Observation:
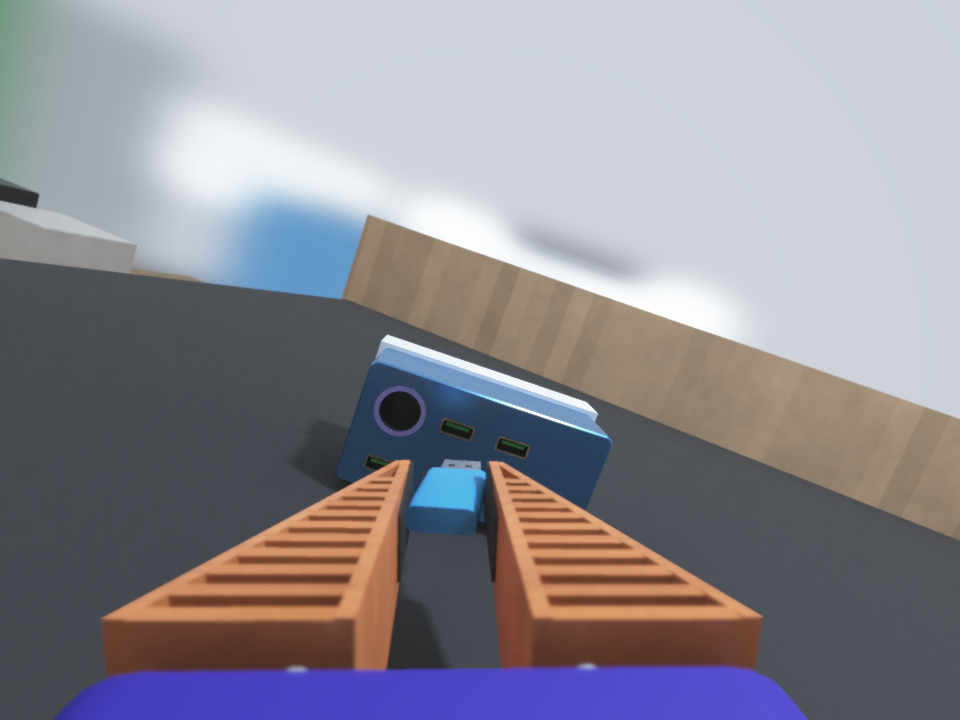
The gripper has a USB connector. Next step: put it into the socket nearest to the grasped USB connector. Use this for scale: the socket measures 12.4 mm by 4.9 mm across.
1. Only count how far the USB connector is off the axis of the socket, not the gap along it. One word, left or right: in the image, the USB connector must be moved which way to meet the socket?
left
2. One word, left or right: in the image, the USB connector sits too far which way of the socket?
right
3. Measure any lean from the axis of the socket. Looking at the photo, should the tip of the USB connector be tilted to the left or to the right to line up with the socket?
To the left.
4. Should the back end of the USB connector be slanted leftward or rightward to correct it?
It should be slanted rightward.
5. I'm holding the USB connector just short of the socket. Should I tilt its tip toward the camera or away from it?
Toward the camera.
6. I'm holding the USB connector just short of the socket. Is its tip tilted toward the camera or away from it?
Away from the camera.
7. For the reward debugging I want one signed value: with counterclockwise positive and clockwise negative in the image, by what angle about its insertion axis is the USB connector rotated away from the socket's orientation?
17°
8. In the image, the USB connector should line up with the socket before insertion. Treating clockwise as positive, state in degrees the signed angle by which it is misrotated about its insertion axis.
-17°
